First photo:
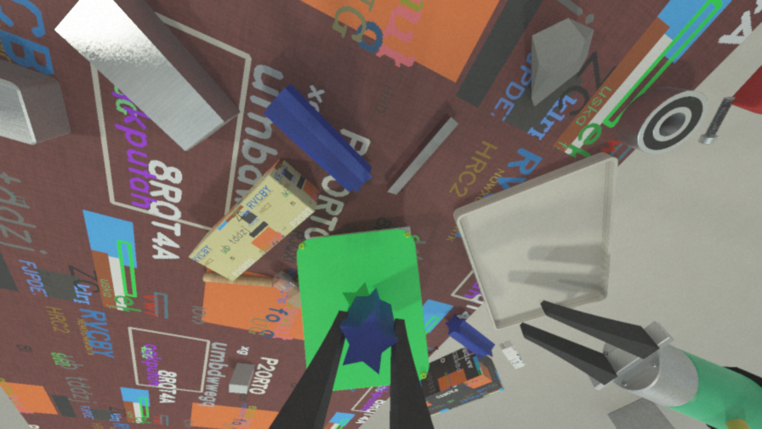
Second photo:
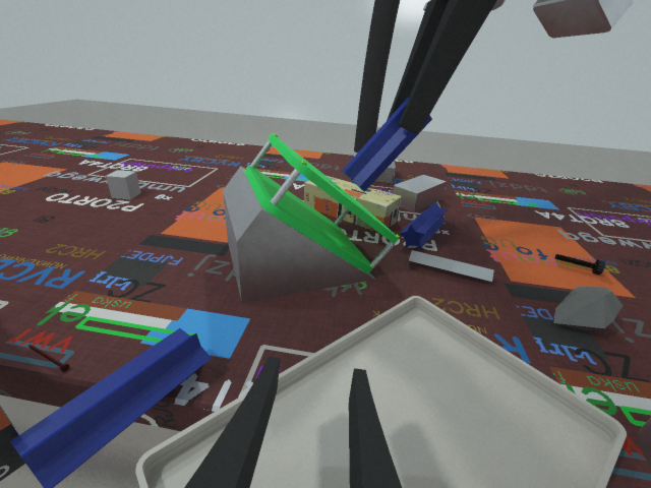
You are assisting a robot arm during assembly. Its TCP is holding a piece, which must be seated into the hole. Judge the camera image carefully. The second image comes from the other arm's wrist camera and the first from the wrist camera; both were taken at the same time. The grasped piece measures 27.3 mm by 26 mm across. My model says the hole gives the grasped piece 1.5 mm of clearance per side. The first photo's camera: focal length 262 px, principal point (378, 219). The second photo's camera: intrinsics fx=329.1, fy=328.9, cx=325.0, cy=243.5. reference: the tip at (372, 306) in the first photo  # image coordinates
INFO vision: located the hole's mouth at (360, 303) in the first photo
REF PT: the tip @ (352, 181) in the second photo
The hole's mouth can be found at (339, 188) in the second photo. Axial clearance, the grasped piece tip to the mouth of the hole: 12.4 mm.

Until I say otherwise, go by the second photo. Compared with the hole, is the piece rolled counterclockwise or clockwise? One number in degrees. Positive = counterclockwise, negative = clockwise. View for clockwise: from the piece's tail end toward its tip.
-1
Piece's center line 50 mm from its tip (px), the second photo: (394, 135)
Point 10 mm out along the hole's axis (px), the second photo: (346, 179)
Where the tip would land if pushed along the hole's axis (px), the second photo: (343, 192)

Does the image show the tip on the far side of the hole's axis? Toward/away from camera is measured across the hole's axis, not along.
No
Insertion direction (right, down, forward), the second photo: [-0.62, 0.76, 0.18]
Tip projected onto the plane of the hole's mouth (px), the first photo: (372, 301)

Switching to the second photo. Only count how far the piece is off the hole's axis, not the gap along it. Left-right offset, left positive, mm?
-5.1 mm

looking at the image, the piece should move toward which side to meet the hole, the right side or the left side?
the left side
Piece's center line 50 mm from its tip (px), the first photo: (369, 324)
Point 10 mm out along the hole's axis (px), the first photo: (359, 306)

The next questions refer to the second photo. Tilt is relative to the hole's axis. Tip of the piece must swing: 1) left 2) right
2

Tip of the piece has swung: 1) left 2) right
1
